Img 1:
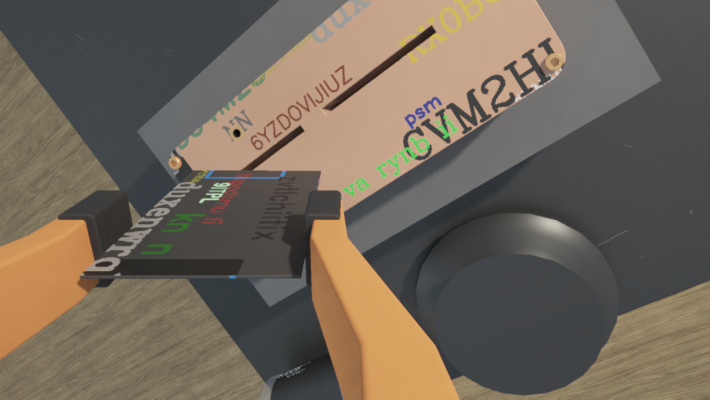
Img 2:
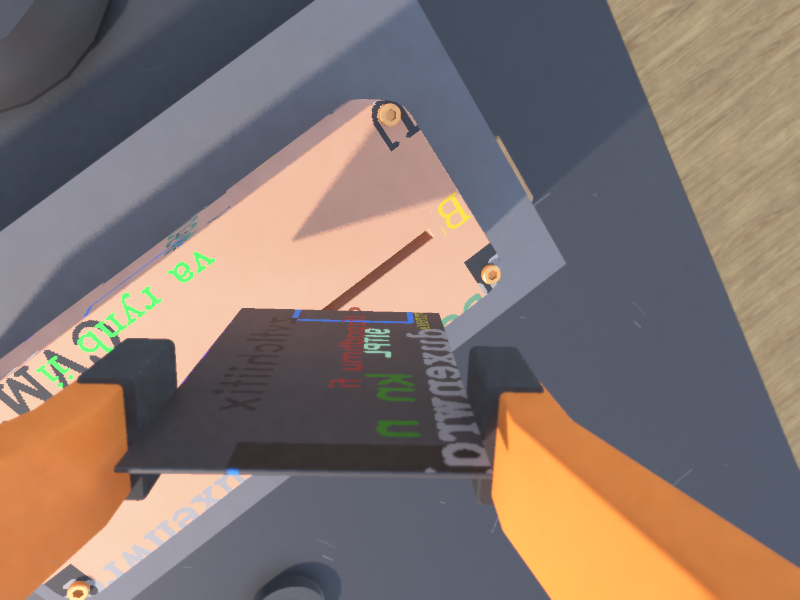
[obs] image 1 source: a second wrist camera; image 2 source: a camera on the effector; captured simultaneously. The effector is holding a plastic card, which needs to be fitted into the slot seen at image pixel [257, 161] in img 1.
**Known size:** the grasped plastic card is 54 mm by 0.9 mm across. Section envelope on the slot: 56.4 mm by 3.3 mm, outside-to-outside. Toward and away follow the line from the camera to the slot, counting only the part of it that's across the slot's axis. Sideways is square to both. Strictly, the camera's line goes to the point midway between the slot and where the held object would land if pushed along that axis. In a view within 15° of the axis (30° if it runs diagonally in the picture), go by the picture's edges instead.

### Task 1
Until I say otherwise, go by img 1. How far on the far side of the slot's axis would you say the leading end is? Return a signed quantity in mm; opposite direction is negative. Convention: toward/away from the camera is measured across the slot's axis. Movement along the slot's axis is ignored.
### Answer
-8.1
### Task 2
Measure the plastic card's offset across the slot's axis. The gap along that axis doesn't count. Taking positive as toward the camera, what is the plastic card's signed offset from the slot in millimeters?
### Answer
+8.1 mm
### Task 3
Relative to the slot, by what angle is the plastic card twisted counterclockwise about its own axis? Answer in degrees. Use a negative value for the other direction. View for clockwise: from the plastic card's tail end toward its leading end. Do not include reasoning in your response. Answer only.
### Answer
-37
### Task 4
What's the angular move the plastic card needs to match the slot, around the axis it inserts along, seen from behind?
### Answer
37 degrees counterclockwise
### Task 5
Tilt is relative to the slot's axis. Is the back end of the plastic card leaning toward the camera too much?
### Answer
Yes
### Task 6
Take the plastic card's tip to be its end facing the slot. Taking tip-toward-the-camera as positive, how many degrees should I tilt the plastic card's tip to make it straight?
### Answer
12 degrees
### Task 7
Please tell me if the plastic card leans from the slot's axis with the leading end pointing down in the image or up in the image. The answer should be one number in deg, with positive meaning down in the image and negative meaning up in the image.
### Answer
-10
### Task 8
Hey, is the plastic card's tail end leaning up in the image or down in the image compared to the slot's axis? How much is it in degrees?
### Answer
Down, 10°
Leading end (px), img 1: (257, 171)
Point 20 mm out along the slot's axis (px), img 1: (236, 172)
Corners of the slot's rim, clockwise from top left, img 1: (215, 189), (300, 125), (304, 131), (219, 195)
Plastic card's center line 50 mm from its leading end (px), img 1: (227, 218)
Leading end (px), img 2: (341, 311)
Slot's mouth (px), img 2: (357, 288)
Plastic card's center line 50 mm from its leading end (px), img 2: (326, 379)
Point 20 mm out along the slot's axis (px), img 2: (373, 309)
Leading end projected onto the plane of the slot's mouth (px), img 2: (329, 292)
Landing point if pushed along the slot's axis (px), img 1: (275, 161)
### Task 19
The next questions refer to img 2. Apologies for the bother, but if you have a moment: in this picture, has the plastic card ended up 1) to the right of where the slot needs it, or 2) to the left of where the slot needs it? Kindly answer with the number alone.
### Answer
2
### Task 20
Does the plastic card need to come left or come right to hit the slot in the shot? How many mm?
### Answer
Right, 8.9 mm
